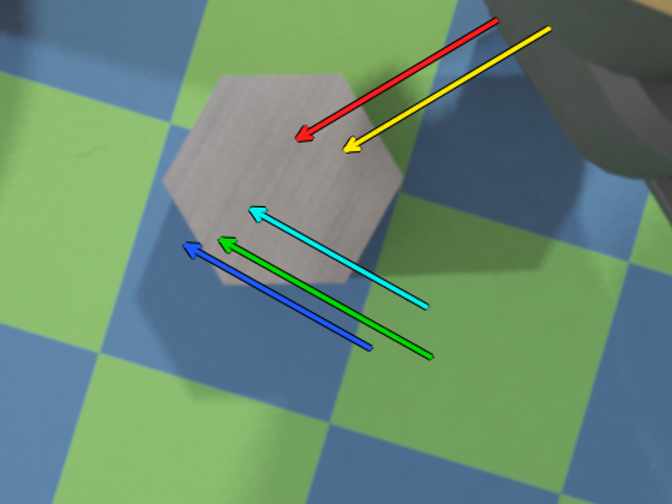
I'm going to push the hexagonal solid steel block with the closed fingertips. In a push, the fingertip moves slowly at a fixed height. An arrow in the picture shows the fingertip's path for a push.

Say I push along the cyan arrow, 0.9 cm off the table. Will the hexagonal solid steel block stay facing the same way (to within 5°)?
No
